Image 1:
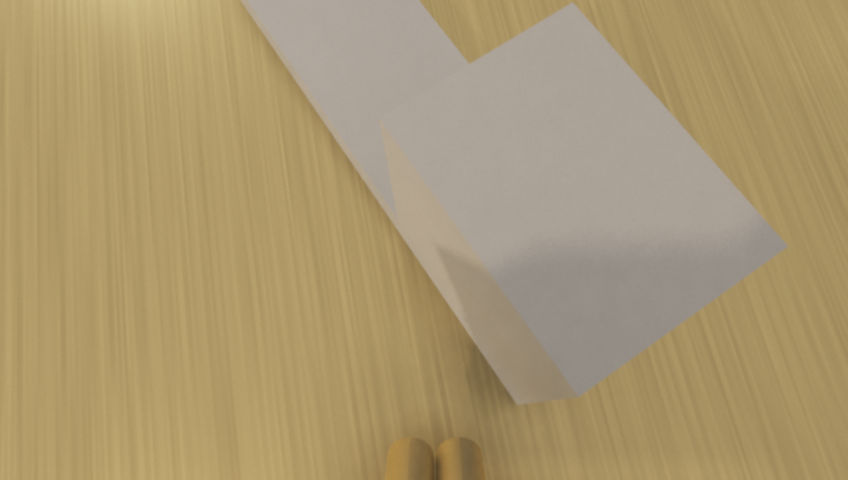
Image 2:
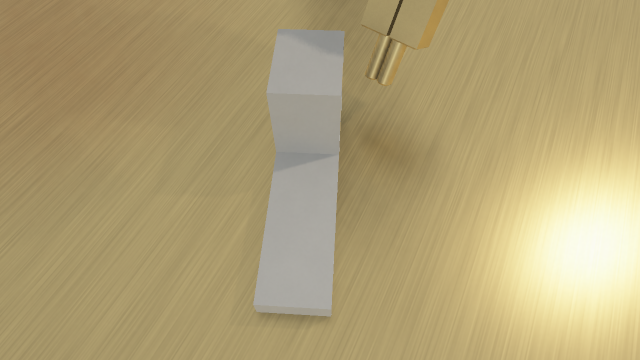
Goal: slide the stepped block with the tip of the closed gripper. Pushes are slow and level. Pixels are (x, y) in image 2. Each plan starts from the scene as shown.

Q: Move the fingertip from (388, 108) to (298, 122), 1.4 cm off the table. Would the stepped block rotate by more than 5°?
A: Yes

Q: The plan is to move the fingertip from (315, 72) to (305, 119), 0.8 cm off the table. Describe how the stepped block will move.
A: It slides along with almost no turn.

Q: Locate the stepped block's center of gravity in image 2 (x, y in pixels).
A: (307, 132)
